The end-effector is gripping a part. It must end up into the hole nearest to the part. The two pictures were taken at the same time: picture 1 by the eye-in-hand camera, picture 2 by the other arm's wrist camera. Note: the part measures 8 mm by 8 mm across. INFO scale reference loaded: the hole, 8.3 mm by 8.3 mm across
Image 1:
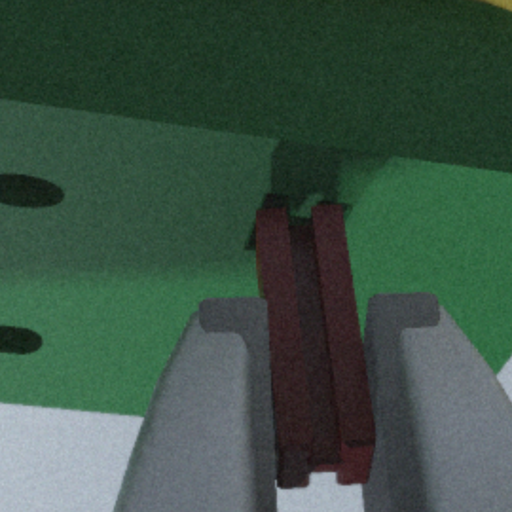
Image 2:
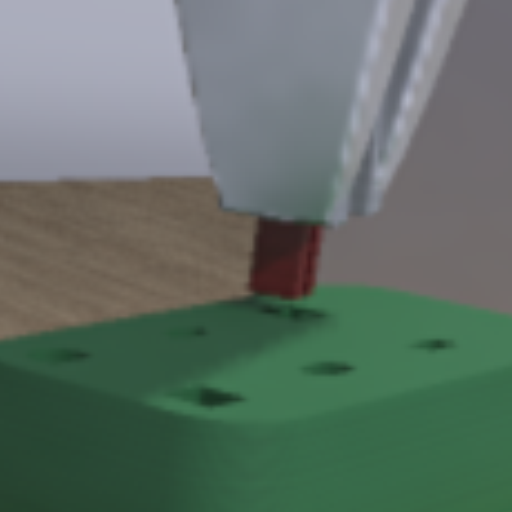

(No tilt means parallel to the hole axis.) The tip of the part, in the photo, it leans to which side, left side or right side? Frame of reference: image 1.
left
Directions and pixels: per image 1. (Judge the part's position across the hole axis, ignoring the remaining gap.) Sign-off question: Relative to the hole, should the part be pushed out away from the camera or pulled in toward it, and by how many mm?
Out away from the camera, 3 mm
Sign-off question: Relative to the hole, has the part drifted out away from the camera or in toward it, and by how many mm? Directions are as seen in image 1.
In toward the camera, 3 mm
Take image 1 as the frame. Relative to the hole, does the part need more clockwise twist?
Yes.
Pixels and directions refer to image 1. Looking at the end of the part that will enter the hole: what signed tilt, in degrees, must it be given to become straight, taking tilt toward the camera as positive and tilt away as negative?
-2°
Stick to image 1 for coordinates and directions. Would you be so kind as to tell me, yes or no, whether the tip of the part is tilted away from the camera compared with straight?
No
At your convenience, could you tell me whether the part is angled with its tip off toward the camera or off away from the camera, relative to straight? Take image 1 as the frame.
Toward
